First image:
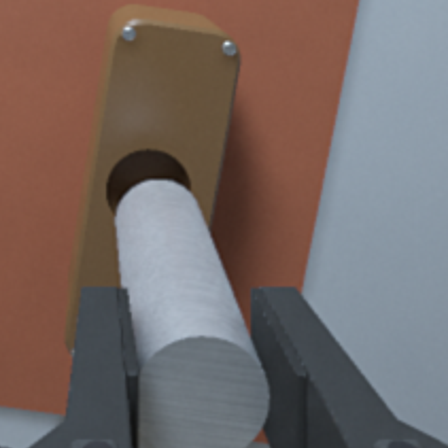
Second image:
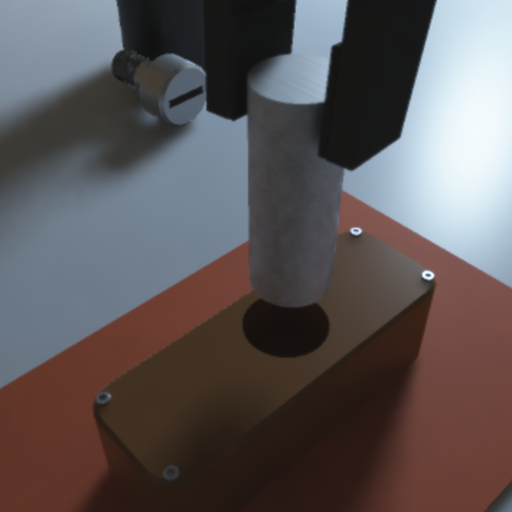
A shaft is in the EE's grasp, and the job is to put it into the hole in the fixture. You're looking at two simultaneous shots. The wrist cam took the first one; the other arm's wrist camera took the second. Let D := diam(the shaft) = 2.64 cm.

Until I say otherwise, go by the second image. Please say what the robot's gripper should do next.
It's lined up and straight, so push it straight in.
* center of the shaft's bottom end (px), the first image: [158, 221]
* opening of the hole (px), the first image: [148, 190]
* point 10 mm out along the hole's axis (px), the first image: [151, 204]
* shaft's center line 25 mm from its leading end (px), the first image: [169, 268]
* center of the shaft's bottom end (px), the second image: [290, 277]
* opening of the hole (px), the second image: [285, 323]
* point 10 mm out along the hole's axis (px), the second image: [286, 303]
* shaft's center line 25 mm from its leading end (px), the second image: [293, 215]
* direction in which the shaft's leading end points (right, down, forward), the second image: [0.01, 0.74, 0.67]
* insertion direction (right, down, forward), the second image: [0.01, 0.74, 0.67]
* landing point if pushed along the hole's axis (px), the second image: [288, 324]
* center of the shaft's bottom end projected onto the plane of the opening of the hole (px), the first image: [150, 189]
